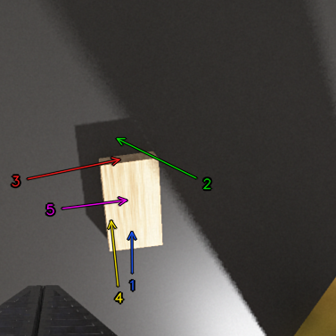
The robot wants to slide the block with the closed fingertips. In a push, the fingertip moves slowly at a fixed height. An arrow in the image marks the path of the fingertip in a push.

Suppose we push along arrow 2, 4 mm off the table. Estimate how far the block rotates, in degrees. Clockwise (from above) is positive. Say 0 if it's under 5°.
-40

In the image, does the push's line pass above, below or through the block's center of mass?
Above it

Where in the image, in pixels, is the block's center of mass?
(130, 202)

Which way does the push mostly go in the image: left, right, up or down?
left
